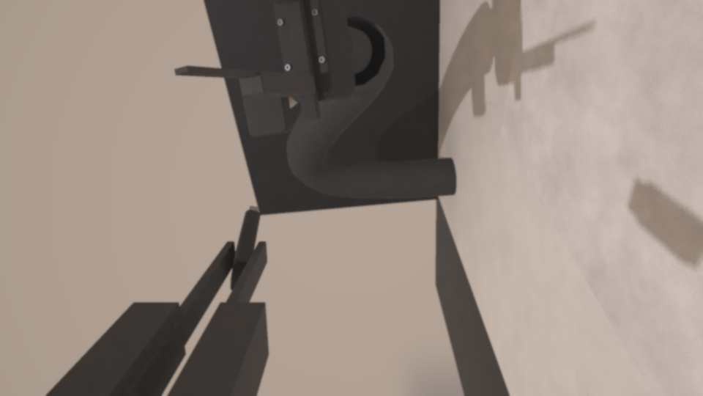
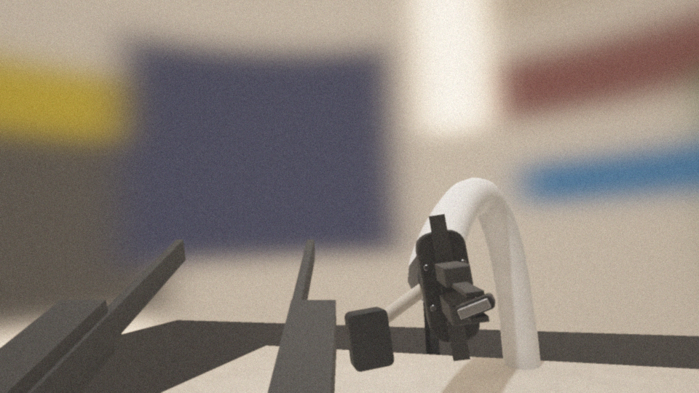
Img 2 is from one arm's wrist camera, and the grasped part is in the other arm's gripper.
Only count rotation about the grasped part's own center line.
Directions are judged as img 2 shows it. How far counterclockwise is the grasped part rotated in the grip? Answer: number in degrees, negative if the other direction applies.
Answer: 16
